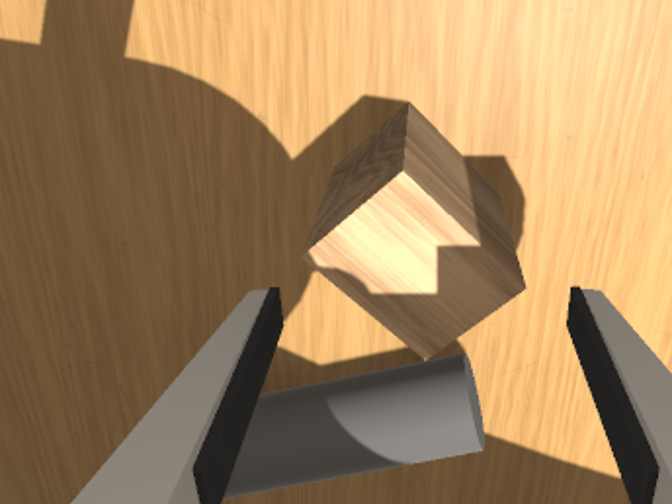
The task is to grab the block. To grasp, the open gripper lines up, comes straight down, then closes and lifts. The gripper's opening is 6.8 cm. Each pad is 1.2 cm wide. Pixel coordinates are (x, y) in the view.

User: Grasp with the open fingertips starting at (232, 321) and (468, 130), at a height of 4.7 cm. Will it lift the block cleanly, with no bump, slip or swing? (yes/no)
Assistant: no
